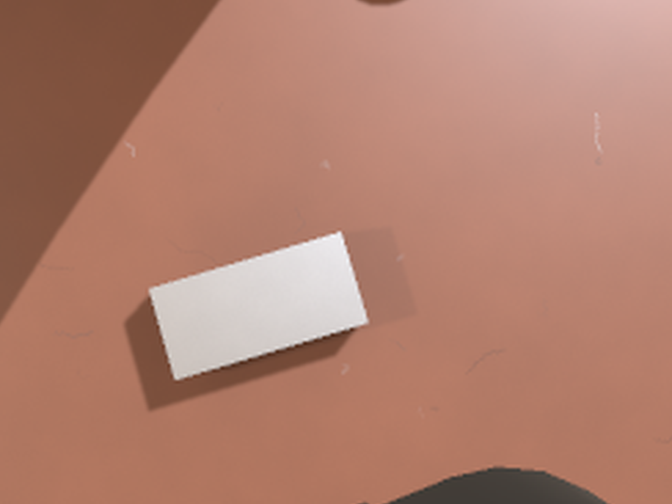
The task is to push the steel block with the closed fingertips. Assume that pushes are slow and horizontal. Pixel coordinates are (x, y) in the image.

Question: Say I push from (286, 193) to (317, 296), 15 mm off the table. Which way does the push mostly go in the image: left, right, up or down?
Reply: down

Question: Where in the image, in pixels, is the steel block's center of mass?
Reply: (258, 304)

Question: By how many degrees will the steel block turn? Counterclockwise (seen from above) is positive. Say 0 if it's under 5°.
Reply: -38
